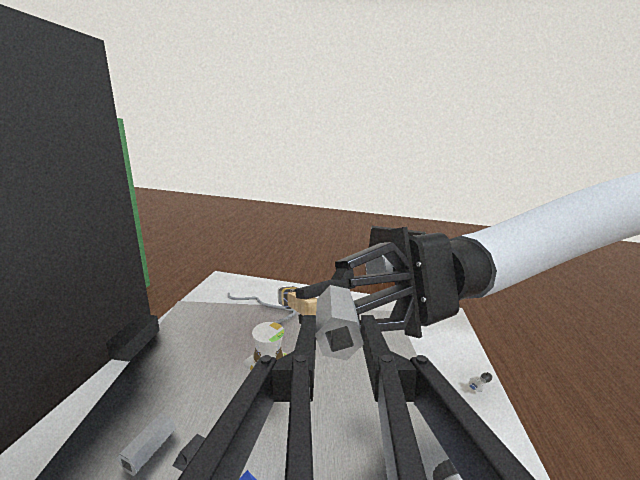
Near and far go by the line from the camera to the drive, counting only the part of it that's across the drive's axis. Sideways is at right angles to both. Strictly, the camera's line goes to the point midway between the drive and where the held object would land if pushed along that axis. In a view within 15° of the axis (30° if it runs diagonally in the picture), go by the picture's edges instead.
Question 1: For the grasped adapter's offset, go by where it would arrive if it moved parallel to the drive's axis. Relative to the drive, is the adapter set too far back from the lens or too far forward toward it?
Too far back from the lens, 9.5 mm.
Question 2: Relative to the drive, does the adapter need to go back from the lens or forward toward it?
Forward toward the lens, 9.5 mm.
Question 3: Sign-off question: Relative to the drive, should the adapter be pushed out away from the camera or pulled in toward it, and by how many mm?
In toward the camera, 9.5 mm
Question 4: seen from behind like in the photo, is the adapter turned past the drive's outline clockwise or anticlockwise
anticlockwise
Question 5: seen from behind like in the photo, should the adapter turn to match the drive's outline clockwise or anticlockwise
clockwise
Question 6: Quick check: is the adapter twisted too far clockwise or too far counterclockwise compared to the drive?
counterclockwise
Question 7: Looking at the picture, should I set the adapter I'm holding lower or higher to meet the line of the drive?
lower
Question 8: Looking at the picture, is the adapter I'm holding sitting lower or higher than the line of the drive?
higher
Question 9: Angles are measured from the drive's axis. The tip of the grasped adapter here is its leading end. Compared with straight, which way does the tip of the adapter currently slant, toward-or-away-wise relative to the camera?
Away from the camera
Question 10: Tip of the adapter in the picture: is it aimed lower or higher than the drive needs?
higher
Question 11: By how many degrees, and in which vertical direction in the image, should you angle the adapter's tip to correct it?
23° down
